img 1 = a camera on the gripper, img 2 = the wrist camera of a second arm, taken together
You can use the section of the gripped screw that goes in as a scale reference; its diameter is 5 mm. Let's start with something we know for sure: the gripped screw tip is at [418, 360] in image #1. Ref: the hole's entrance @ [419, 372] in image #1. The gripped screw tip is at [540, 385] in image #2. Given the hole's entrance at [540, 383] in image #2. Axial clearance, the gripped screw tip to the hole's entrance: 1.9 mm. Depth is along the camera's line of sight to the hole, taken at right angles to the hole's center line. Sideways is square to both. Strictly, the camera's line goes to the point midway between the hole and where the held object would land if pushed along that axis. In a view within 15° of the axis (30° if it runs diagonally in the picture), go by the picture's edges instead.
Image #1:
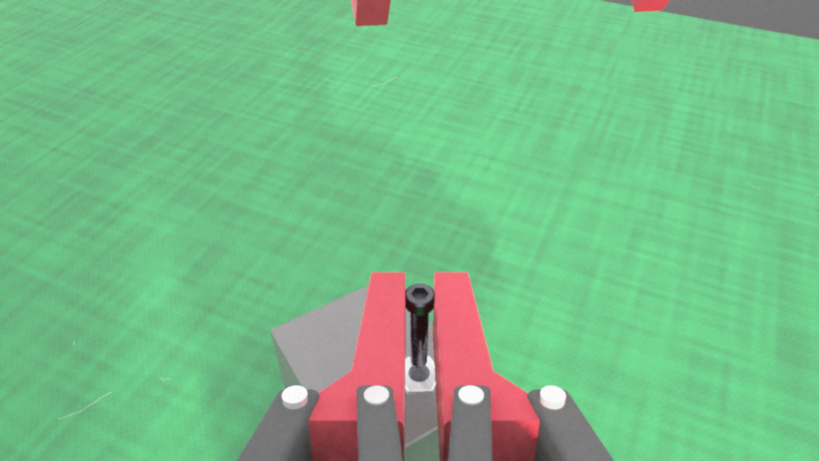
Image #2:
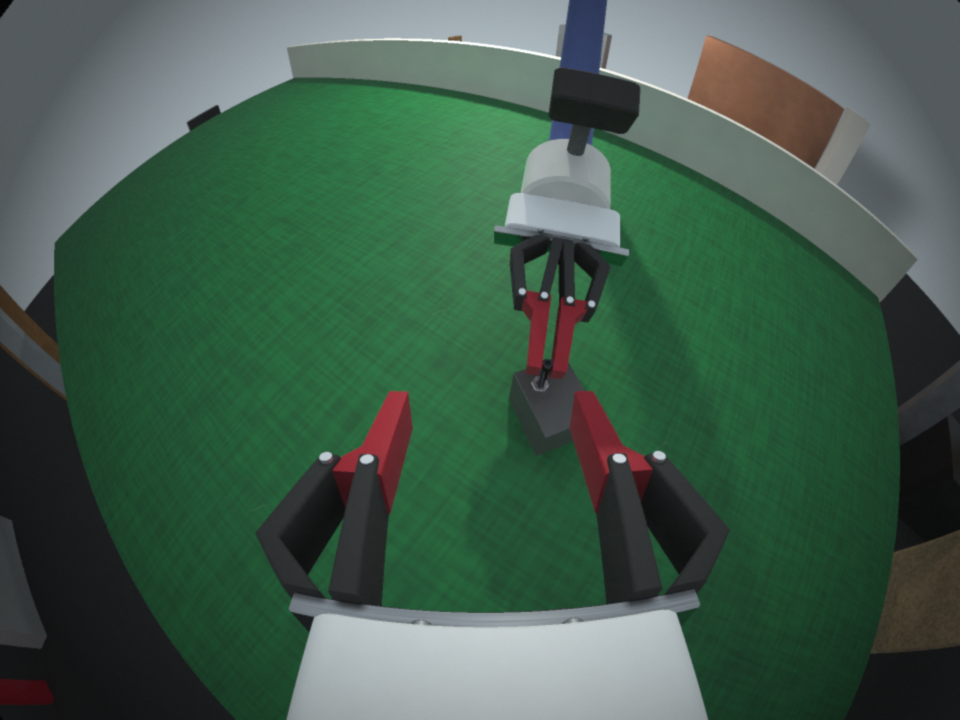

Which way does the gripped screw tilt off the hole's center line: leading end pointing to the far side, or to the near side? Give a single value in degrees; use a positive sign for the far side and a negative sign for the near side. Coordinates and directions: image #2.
0
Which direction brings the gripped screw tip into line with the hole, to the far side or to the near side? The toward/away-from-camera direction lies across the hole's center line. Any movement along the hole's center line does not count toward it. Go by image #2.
far side
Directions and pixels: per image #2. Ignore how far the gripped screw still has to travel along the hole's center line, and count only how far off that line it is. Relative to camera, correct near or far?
Far
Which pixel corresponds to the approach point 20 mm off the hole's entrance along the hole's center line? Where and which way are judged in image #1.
[419, 329]
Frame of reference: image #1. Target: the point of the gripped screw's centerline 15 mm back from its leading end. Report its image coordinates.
[419, 328]
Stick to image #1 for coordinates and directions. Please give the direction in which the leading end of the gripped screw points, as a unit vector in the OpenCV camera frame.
[0.00, 0.72, 0.70]
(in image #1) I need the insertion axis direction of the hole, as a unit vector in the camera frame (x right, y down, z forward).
[0.00, 0.72, 0.70]
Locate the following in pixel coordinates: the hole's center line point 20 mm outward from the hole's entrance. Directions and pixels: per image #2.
[545, 369]
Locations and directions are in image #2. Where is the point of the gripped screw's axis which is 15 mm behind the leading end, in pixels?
[544, 374]
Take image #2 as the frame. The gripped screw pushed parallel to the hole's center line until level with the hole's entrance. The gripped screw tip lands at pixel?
[540, 386]
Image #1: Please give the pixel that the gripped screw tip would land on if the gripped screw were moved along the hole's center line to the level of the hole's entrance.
[418, 364]
